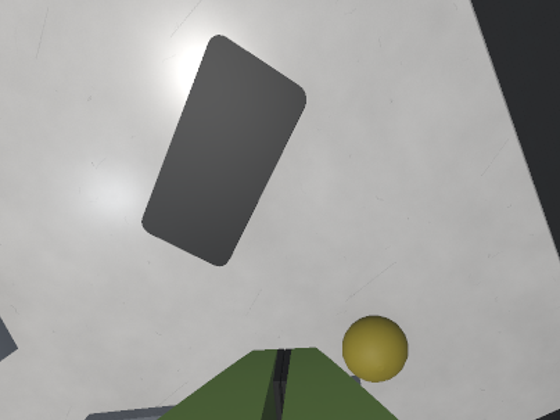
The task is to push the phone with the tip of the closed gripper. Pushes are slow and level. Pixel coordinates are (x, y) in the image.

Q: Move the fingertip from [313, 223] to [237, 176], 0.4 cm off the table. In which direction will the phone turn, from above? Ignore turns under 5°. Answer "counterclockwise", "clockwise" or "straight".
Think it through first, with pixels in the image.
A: In the image, it goes mostly left.
The center of mass is at [220, 164].
The push's line passes through the center of mass.
Pushing left, through the center of mass, slides it with almost no turn.
Answer: straight
